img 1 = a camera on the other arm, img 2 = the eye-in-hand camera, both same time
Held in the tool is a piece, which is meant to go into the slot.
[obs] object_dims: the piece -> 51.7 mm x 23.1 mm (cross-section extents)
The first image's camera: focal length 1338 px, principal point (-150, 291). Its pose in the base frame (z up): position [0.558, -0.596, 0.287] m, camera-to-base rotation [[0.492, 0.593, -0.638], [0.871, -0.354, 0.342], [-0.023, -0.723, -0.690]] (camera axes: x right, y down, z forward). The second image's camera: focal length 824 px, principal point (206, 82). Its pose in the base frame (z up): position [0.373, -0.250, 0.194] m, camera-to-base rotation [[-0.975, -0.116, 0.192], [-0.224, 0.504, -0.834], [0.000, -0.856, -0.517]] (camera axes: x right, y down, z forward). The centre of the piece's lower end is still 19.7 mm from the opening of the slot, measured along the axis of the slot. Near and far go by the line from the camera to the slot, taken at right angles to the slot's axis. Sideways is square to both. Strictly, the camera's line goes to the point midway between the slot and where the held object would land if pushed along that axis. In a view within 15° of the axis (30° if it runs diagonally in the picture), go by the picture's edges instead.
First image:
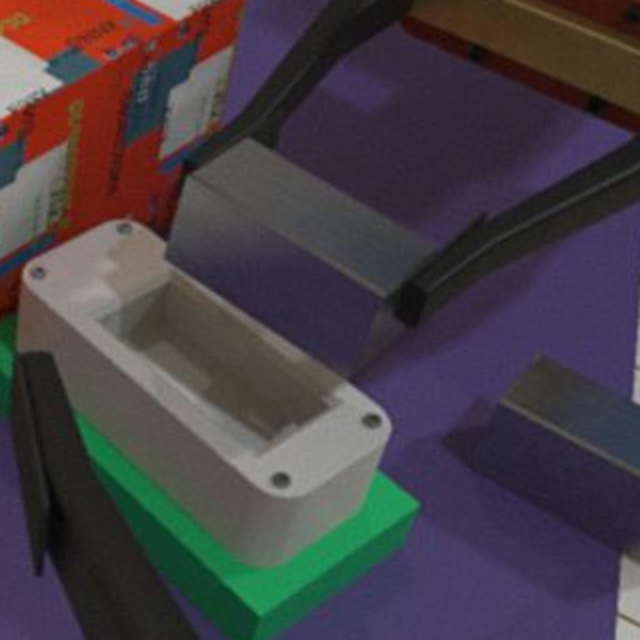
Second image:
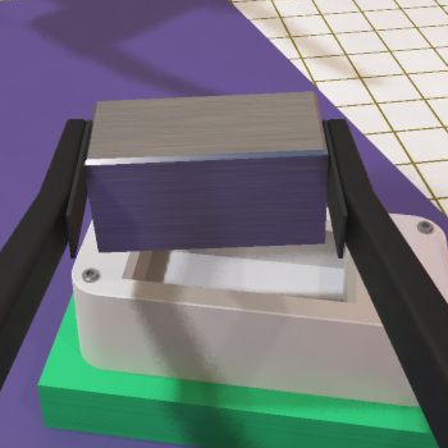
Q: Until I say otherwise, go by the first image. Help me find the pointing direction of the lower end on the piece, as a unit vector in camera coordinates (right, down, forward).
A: [-0.05, 0.72, 0.70]
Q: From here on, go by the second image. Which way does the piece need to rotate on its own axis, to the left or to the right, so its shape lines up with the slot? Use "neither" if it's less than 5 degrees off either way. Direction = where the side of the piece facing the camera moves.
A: left
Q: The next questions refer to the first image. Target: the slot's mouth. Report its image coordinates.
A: (210, 356)
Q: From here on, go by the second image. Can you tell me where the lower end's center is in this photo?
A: (211, 216)
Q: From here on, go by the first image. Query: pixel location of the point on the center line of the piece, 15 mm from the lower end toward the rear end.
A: (296, 251)
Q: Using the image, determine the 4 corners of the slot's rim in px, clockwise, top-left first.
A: (97, 314), (171, 274), (332, 401), (255, 449)
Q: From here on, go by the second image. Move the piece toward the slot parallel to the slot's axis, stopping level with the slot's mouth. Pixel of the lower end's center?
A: (211, 276)
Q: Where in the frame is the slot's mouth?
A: (243, 249)
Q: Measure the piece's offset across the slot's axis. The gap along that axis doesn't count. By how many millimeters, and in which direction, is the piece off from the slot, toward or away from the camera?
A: 10 mm toward the camera
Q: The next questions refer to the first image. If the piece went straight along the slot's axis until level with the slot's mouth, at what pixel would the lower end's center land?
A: (262, 355)
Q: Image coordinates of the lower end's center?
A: (278, 297)
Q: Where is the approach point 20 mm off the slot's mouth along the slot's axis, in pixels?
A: (224, 298)
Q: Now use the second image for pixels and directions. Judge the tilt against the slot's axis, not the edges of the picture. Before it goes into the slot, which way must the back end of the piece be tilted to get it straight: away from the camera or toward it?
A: The back end must be tilted 3° away from the camera.
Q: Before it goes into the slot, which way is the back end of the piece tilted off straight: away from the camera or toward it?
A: The back end is tilted 3° toward the camera.
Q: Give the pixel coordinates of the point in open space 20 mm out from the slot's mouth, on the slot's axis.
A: (245, 189)
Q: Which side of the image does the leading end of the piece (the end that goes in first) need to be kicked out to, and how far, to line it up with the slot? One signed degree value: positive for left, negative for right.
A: 3°
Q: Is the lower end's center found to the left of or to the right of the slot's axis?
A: left
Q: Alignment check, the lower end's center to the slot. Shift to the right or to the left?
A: right
